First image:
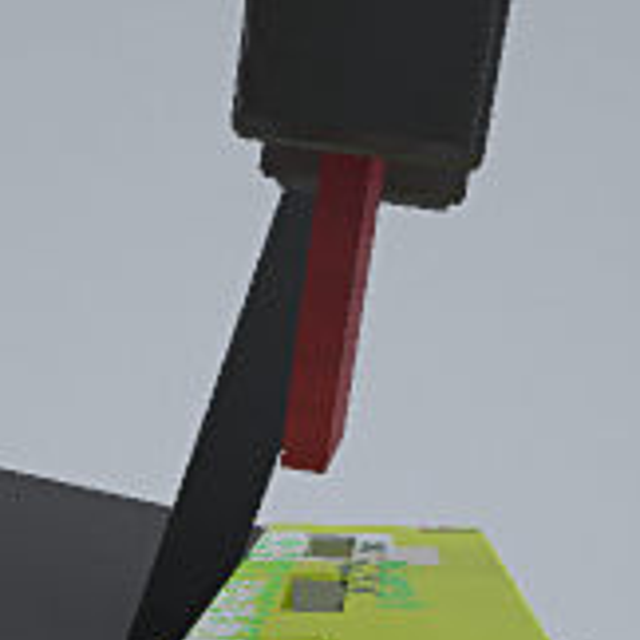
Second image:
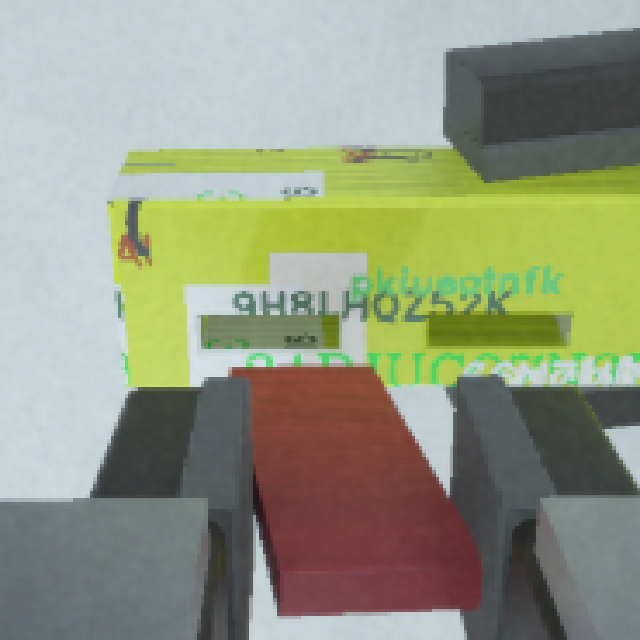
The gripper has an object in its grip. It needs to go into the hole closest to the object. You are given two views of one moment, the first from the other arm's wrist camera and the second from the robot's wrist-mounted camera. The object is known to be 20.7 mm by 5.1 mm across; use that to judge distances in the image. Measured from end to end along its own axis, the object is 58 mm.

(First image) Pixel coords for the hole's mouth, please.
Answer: (329, 545)
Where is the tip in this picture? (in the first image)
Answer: (313, 452)
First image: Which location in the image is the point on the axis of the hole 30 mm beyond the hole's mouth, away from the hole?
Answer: (335, 292)
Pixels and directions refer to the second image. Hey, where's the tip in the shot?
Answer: (300, 381)
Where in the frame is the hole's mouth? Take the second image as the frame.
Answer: (270, 333)
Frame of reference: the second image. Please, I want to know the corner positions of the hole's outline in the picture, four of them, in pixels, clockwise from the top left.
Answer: (199, 316), (341, 315), (340, 350), (201, 351)
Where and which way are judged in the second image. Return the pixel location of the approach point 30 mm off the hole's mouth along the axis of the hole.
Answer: (263, 436)
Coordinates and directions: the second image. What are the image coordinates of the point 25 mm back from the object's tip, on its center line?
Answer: (329, 453)
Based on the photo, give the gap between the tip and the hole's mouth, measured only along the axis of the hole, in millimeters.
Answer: 12 mm
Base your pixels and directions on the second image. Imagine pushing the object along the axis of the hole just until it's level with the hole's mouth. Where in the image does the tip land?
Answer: (301, 345)
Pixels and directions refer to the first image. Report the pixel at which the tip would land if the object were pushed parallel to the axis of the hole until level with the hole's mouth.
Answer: (311, 549)
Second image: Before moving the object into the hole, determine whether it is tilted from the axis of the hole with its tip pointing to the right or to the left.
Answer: Left
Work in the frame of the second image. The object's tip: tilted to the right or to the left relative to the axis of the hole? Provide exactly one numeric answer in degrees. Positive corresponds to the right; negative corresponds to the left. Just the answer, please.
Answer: -8
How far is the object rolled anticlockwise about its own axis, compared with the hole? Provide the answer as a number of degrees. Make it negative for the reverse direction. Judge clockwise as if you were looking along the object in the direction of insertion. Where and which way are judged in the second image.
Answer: -3
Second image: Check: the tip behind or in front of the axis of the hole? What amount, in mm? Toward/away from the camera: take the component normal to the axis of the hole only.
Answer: Behind, 2 mm
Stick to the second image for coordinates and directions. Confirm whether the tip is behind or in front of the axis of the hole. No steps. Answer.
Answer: Behind
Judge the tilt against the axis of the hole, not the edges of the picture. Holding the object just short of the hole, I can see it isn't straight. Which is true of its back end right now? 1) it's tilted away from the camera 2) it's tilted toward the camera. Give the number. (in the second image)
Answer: 2
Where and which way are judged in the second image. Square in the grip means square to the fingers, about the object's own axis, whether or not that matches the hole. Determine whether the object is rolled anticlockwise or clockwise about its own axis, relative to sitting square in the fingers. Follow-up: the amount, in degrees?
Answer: Clockwise, 3°
